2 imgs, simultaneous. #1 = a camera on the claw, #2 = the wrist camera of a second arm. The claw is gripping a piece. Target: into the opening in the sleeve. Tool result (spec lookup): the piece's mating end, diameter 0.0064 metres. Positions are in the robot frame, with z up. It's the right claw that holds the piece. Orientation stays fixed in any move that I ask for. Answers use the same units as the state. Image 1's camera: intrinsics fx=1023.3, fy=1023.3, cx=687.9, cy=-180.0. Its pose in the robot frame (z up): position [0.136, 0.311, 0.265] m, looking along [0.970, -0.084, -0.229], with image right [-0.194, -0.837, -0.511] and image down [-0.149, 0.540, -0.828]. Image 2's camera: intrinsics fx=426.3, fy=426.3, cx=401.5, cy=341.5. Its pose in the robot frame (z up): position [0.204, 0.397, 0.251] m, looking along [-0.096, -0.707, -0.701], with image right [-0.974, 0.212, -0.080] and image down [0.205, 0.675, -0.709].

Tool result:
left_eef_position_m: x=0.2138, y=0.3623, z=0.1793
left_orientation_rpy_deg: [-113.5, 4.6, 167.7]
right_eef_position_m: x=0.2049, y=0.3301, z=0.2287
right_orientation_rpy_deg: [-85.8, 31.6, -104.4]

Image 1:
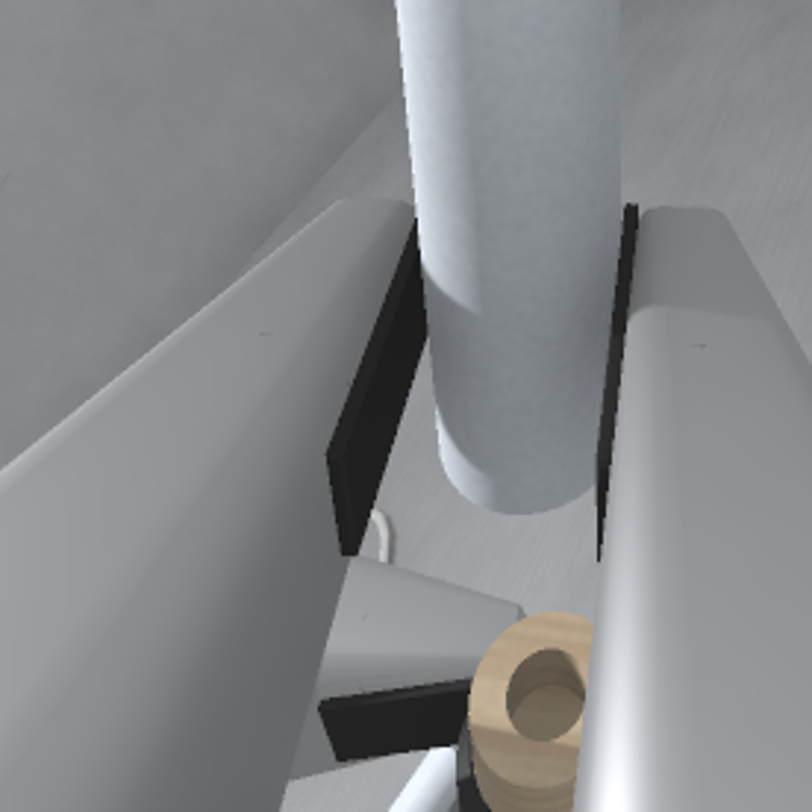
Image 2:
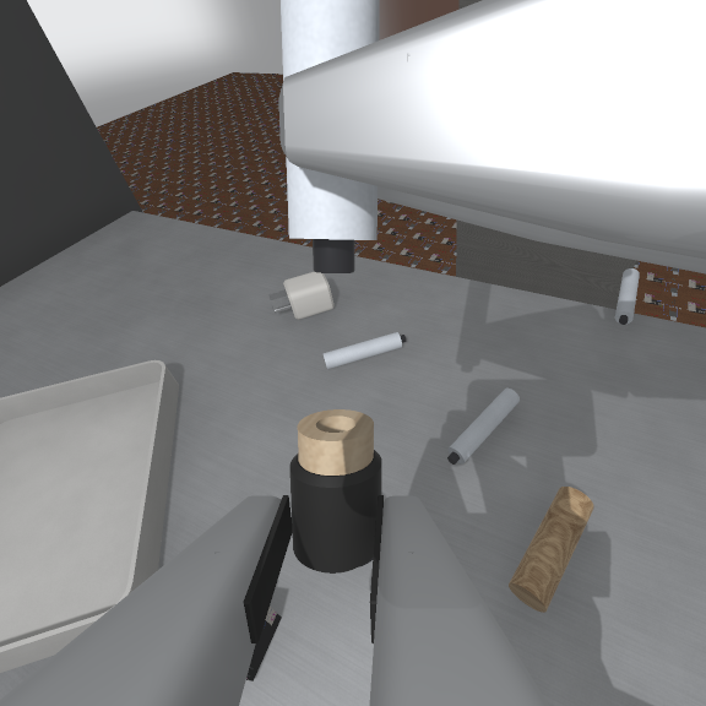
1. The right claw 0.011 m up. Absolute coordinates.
x=0.2049, y=0.3301, z=0.2397

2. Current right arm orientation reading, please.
[-85.8, 31.6, -104.4]
